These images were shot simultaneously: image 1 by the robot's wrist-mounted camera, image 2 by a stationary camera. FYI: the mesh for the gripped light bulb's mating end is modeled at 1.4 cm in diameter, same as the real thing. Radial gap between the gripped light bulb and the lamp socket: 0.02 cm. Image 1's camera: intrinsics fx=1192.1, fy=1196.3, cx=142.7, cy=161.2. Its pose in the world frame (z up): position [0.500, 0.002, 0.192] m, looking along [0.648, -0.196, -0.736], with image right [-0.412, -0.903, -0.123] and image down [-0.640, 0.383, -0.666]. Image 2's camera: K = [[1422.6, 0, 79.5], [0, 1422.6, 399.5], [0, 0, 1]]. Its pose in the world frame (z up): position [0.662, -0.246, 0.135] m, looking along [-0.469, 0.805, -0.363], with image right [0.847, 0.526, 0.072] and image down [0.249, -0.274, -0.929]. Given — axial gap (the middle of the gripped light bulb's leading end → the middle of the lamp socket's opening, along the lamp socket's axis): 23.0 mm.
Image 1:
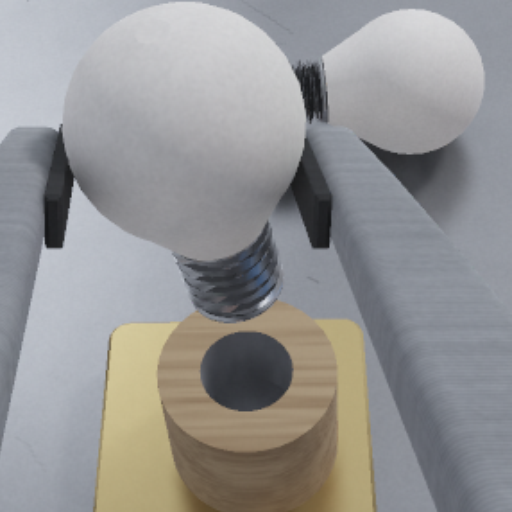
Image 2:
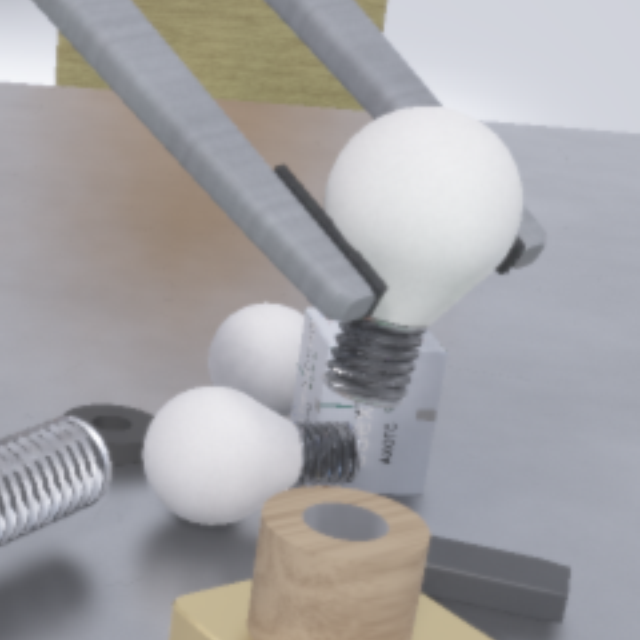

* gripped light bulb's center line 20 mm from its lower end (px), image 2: (399, 275)
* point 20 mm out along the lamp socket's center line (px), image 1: (238, 294)
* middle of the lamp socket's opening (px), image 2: (345, 521)
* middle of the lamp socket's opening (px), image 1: (246, 370)
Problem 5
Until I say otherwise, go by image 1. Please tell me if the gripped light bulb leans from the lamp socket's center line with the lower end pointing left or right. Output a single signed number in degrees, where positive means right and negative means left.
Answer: 8
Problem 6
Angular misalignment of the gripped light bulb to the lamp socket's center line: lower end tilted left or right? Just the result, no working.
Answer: right
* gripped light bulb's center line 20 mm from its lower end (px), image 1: (204, 188)
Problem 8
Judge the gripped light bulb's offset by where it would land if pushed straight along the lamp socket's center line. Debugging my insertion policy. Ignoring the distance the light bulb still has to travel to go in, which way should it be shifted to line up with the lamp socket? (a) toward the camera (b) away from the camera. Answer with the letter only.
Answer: b
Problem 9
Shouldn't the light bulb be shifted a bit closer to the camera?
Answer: No
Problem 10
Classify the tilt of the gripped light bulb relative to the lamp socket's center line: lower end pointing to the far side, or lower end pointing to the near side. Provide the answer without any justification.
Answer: near side
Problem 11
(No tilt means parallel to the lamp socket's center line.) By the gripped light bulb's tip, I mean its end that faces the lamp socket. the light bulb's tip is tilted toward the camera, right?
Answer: yes
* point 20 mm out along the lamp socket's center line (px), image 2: (362, 410)
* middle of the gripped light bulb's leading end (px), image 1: (236, 286)
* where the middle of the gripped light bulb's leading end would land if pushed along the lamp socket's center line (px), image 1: (246, 374)
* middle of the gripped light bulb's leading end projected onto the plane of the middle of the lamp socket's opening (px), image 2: (342, 519)
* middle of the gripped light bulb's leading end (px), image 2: (362, 391)
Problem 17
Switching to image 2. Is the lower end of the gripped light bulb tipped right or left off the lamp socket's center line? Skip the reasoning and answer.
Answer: left
